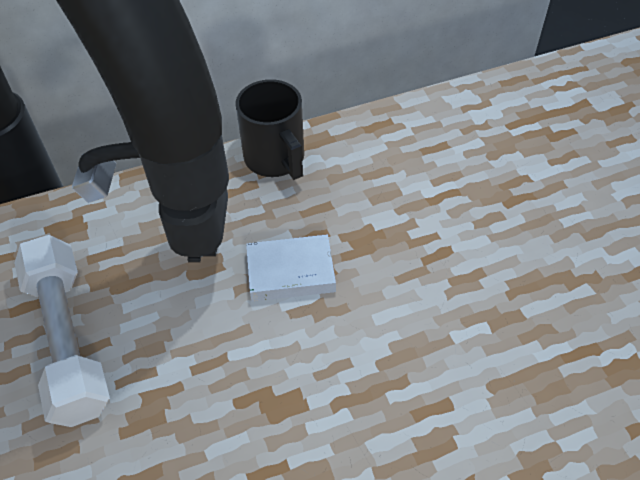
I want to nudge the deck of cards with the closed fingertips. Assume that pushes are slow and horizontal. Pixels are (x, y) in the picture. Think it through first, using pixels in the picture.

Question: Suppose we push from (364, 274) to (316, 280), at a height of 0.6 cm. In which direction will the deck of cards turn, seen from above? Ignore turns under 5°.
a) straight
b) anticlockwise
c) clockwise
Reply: Center of mass: (290, 267)
Looking along the push, its line passes 1.7 cm left of the center of mass.
Pushing on the left turns it clockwise.
Answer: c
